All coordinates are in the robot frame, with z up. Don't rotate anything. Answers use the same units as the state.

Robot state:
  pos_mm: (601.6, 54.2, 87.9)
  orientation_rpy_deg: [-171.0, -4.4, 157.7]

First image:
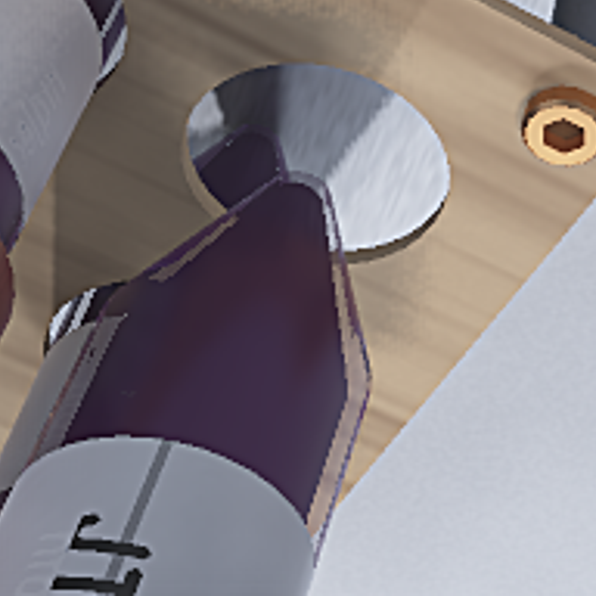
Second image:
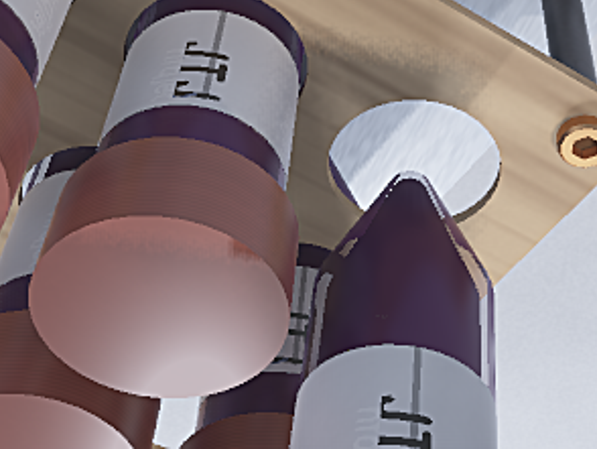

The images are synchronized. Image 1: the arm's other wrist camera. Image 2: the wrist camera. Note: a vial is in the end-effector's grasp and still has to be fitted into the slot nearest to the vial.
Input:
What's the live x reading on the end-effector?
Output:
601.6
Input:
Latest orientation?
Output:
[-171.0, -4.4, 157.7]
